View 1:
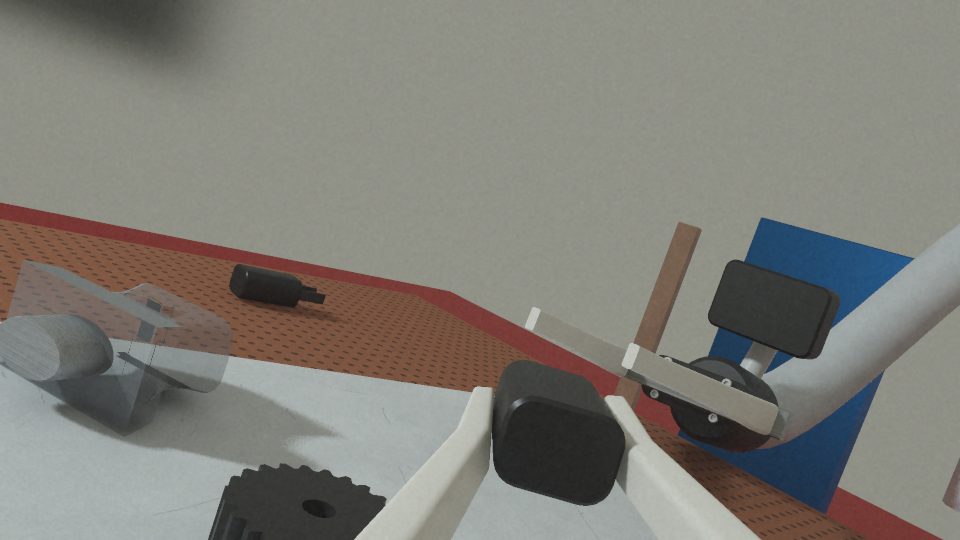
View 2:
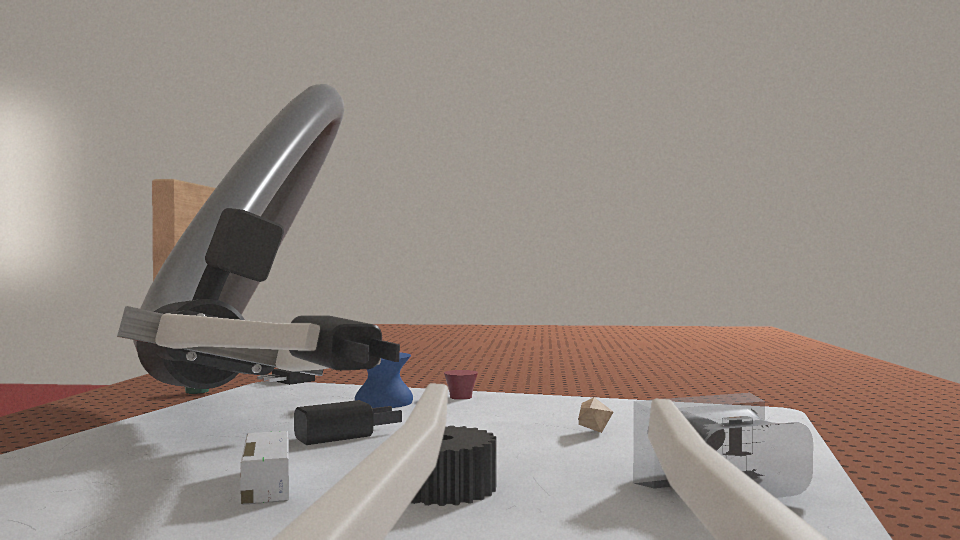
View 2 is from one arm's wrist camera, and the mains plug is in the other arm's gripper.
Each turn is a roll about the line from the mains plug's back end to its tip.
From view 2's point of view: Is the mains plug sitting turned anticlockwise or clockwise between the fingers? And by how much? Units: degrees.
anticlockwise, 12.7°

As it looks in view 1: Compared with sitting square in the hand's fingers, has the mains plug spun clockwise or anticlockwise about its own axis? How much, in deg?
clockwise, 12.7°

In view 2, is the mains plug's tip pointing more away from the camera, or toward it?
toward

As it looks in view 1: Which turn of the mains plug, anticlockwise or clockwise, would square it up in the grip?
anticlockwise

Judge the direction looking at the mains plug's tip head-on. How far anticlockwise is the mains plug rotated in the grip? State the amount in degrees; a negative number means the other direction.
12.7
